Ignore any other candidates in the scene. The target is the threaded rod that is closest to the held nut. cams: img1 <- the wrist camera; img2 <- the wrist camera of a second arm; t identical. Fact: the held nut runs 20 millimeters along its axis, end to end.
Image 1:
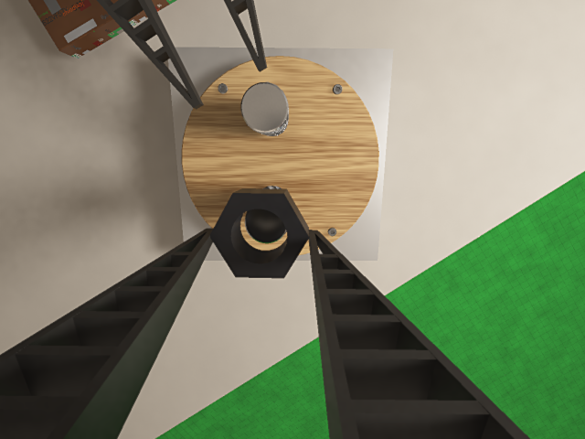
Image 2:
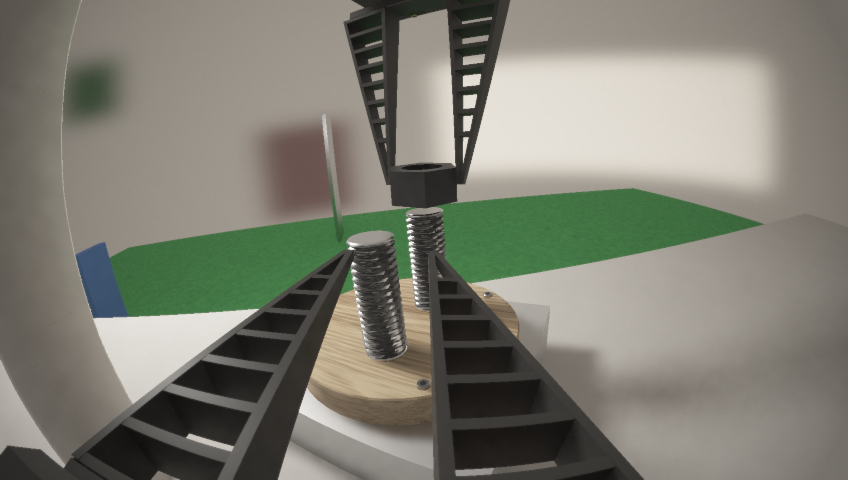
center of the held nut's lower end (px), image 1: (265, 226)
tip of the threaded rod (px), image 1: (266, 223)
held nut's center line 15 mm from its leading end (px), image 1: (260, 233)
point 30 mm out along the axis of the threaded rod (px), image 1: (261, 240)
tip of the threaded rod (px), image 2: (424, 210)
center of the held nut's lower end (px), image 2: (423, 199)
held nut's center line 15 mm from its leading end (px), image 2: (422, 175)
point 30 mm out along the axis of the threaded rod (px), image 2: (420, 162)
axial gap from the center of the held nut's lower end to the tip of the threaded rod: 7 mm
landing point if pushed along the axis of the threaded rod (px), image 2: (424, 210)
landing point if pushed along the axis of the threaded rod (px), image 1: (266, 223)

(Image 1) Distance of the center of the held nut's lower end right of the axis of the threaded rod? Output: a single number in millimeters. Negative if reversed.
0

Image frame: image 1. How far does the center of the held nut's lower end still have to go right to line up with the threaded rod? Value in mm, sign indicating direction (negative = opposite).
0

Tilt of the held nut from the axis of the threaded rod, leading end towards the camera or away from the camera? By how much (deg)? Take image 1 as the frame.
1° away

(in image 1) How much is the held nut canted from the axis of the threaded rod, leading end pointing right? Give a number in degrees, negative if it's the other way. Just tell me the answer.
4
